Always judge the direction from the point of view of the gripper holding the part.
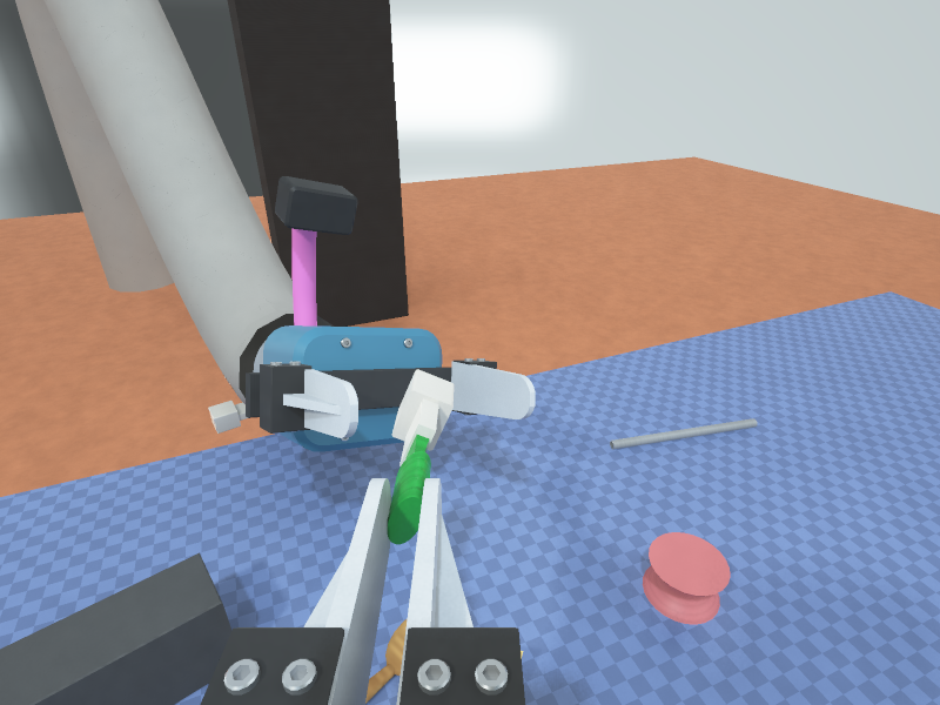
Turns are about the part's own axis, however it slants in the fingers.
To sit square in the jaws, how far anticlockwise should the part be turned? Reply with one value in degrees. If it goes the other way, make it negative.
24
